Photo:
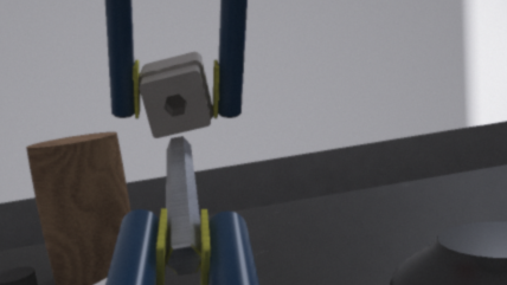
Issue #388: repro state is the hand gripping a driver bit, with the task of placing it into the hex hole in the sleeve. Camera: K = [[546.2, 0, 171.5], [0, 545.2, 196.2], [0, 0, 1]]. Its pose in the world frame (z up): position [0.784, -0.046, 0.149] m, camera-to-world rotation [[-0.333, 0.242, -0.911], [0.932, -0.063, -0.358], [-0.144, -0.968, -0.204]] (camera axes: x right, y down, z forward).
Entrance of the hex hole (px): (175, 105)
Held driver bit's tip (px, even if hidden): (178, 146)
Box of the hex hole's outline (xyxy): [164, 94, 187, 116]
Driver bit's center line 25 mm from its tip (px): (180, 171)
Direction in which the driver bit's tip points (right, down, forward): [0.00, -0.39, 0.92]
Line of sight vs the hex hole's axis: 15°

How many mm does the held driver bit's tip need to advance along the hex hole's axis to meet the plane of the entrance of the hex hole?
Can't tell exactly when looking along the axis: roughly 5 to 27 mm. A side view would help.
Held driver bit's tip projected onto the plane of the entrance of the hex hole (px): (179, 134)
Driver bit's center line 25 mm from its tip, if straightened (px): (177, 173)

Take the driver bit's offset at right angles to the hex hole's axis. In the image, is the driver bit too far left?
No

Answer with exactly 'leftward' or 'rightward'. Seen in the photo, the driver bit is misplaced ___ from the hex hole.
rightward

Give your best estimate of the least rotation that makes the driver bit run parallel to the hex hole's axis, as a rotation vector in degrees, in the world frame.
[-1, 1, -2]

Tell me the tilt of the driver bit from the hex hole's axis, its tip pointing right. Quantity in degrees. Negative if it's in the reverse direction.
-2

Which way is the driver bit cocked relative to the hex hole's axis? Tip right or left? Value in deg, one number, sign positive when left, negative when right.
+2

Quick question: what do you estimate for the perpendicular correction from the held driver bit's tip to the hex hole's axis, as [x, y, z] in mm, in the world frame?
[2.1, 0.9, 10.7]

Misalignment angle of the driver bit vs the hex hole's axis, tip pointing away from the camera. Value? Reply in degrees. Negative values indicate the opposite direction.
+2

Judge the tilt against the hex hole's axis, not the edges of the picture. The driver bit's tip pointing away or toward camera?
away

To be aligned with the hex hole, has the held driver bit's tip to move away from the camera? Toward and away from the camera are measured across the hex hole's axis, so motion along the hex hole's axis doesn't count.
No

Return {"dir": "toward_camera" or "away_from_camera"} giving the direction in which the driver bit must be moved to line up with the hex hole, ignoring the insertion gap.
{"dir": "toward_camera"}

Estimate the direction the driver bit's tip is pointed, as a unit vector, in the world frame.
[-0.93, -0.31, 0.19]

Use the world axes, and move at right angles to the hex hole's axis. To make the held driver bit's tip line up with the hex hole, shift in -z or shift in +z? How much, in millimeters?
10.7 mm +z
